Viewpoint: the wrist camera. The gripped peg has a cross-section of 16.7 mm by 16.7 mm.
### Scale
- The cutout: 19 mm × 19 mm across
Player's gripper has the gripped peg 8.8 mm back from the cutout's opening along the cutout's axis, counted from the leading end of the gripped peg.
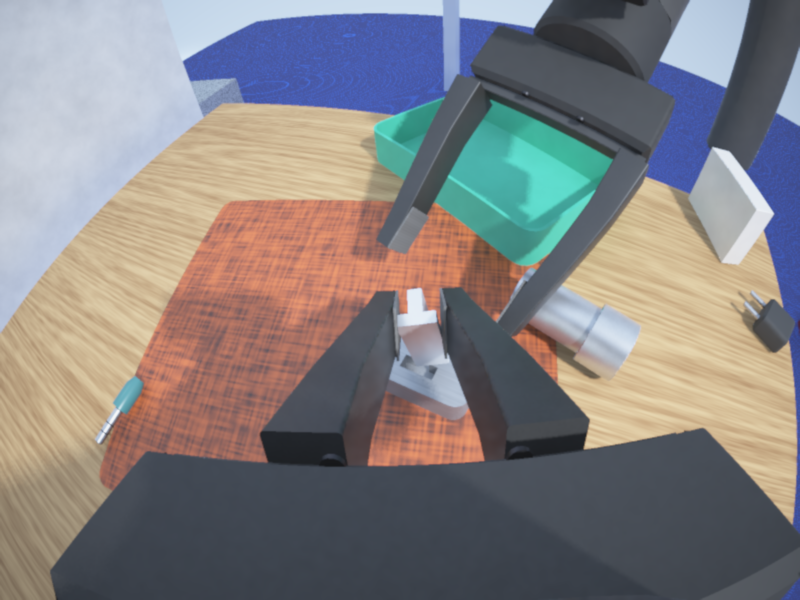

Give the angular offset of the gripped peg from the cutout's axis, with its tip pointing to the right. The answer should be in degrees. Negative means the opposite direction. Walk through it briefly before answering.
Tip at (431, 349)
30 mm back along its center line: (422, 324)
If it were straight, that would be at (431, 317)
The difference has a component of 9.9 px to the left
At about 2.23 px/mm, that's 9.9 / 2.23 = 4.4 mm
Its tail end leans asin(4.4 / 30) = 8° that way, so its tip points to the right
=> +8
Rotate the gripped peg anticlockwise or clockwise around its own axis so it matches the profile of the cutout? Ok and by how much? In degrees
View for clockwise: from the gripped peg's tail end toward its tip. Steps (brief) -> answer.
Across its tip, its midline runs from (415, 351) to (447, 347)
Matched to the cutout, that would run from (417, 344) to (446, 355)
So it's rolled about 28° anticlockwise
=> clockwise, 28°
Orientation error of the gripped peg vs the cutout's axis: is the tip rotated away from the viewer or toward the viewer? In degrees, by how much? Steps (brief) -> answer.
Tip at (431, 349)
30 mm back along its center line: (422, 324)
If it were straight, that would be at (431, 317)
The difference has a component of 5.6 px toward the viewer
At about 1.88 px/mm, that's 5.6 / 1.88 = 3.0 mm
Its tail end leans asin(3.0 / 30) = 6° that way, so its tip points away from the viewer
=> away, 6°
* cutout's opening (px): (423, 358)
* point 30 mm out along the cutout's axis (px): (422, 329)
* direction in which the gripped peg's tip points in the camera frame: [0.22, 0.48, 0.85]
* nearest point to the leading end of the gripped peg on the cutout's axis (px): (423, 350)
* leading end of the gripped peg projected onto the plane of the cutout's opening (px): (431, 357)
